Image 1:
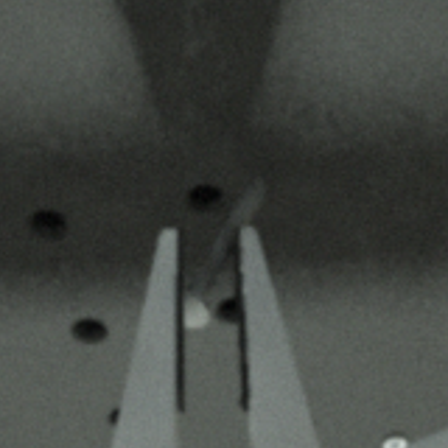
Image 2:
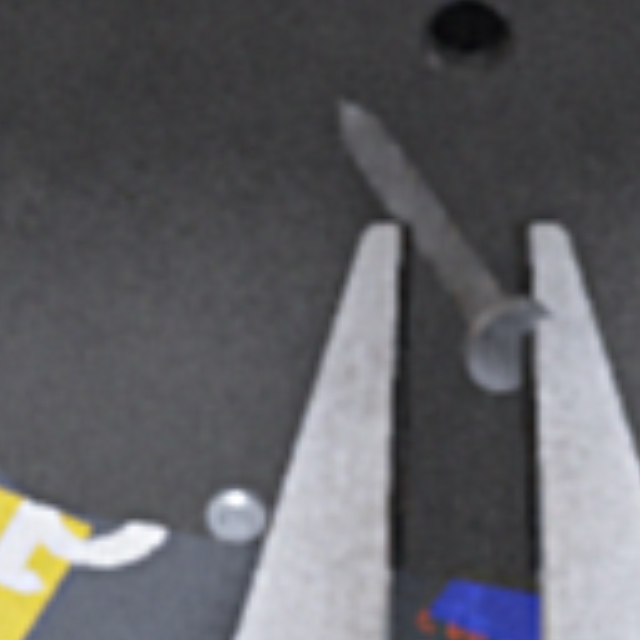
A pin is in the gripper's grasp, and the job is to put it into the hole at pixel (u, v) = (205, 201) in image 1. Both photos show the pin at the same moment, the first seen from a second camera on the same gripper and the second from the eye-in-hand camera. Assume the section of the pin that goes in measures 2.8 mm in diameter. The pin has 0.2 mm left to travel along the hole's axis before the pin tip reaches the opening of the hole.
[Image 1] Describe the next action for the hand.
Swing the pin's back end 23° to the right, pivoting on its tip. Shift the pin 9.2 mm to the left and 4.8 mm further from the camera. Then guide it straight in.
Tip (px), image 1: (265, 174)
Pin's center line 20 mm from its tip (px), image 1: (215, 260)
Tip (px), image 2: (340, 102)
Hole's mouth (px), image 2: (468, 37)
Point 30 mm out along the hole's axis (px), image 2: (468, 293)
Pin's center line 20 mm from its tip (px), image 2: (450, 256)
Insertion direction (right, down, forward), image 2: [0.00, -0.47, 0.88]
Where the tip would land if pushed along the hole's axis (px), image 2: (340, 100)
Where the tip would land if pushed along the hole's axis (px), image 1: (265, 173)
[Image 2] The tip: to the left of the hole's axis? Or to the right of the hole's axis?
Left
